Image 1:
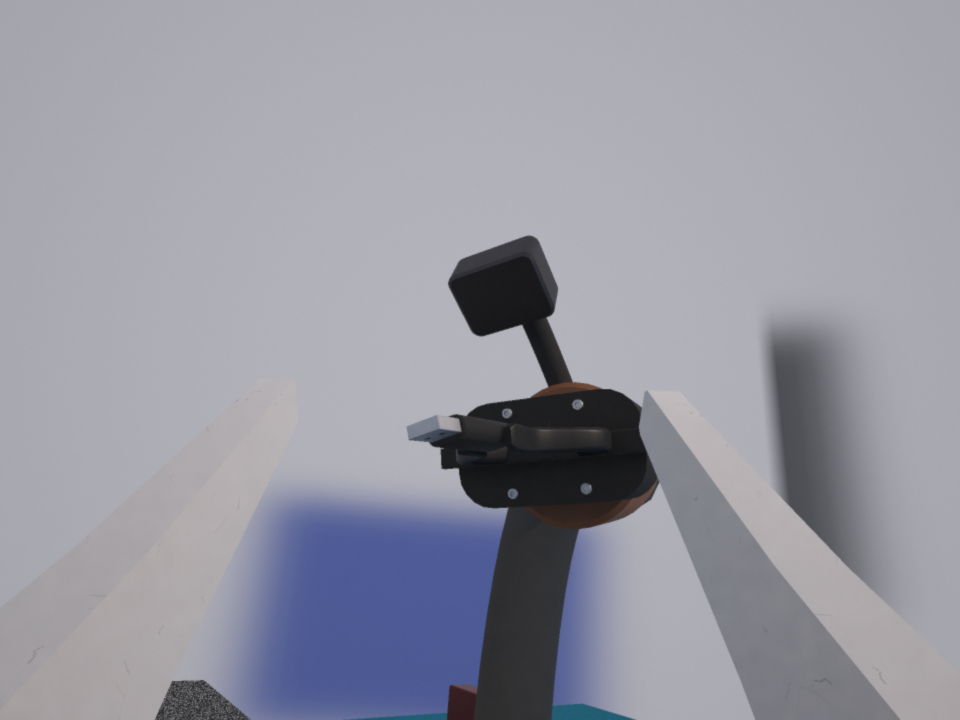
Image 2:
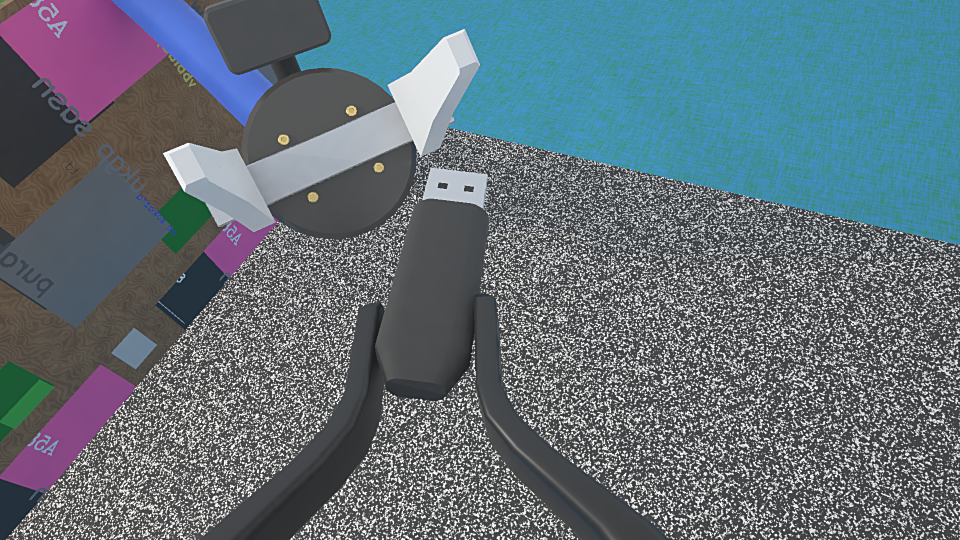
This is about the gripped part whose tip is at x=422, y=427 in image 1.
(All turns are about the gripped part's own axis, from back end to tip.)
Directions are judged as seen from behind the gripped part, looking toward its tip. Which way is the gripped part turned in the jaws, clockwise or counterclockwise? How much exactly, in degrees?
10 degrees clockwise

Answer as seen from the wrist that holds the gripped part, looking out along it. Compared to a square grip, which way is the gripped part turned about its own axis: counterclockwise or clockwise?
clockwise

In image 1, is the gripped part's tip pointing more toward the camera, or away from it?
toward

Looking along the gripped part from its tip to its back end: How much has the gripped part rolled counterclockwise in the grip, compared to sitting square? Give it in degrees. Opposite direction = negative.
10

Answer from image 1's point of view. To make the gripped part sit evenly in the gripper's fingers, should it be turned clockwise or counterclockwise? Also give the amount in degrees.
10 degrees clockwise
